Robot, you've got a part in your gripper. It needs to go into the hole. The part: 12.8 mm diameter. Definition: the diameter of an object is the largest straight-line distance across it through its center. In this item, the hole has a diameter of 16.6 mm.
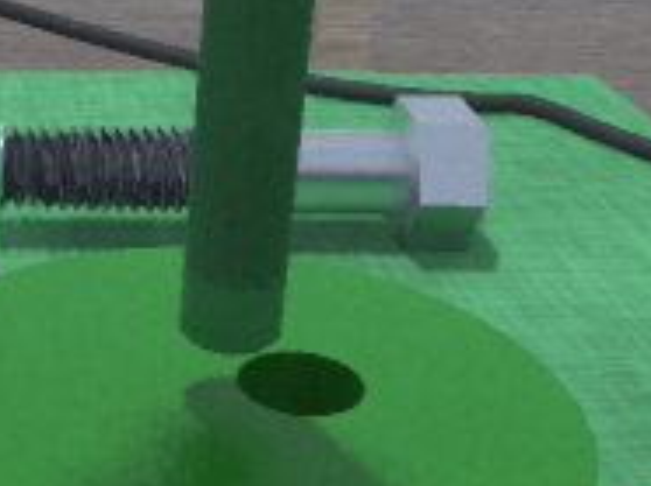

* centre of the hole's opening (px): (300, 382)
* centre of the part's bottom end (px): (229, 334)
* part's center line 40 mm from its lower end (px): (256, 25)
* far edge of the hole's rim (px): (302, 352)
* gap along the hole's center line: 8.2 mm
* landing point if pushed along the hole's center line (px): (223, 392)
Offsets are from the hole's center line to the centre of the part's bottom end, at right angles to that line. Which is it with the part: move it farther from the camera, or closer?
Move it farther from the camera, 4.6 mm.
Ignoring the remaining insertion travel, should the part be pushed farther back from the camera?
Yes.
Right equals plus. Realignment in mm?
9.5 mm
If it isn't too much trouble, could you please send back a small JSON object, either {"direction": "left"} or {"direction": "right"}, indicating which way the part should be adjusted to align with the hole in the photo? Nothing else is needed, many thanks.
{"direction": "right"}
